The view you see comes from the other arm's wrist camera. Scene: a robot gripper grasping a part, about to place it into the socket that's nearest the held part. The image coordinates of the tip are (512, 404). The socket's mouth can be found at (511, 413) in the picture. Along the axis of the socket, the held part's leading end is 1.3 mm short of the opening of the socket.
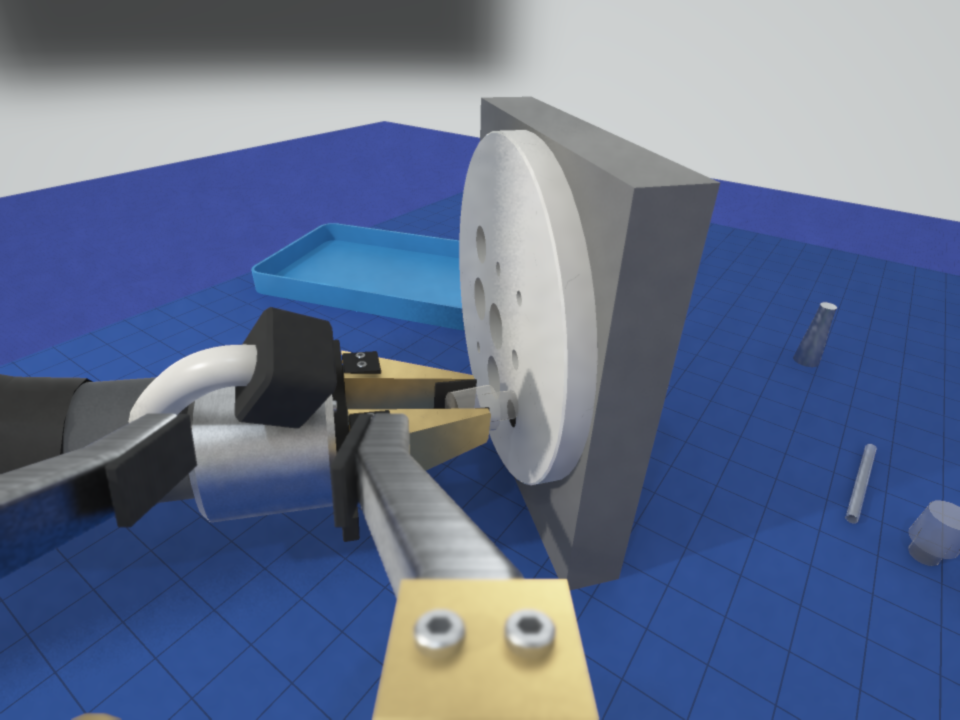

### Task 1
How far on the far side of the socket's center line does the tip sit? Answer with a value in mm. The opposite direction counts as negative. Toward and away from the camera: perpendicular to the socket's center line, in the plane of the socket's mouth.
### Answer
-8.7

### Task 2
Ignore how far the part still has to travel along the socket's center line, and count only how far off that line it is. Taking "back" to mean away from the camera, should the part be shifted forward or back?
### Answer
back

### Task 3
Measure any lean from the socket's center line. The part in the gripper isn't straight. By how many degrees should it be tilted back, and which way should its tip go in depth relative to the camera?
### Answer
10°, tip toward the camera

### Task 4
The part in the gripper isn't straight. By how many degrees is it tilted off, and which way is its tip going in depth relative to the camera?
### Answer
10°, tip away from the camera

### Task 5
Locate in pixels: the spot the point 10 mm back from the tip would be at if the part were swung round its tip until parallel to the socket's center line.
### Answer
(492, 407)

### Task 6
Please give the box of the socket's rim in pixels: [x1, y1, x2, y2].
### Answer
[507, 399, 515, 427]

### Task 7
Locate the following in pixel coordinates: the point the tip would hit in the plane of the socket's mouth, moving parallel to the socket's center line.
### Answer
(514, 404)

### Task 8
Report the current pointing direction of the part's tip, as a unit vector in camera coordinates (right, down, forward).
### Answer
[0.92, -0.10, 0.39]

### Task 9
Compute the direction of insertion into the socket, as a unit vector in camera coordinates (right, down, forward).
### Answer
[0.97, -0.12, 0.23]
